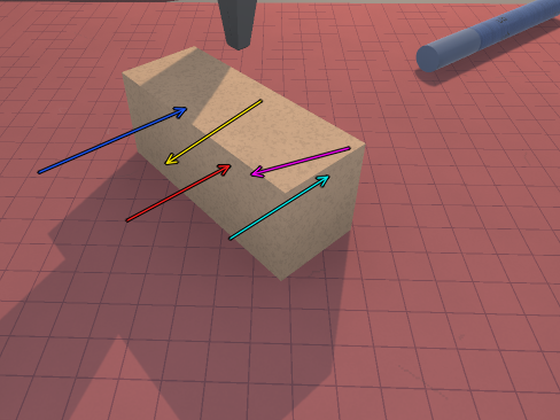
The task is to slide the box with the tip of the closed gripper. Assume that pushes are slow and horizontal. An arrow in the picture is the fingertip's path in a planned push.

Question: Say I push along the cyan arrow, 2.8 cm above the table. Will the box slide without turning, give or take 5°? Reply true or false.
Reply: false

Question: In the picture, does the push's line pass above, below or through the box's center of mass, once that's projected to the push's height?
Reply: Below it

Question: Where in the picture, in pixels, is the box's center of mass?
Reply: [232, 148]
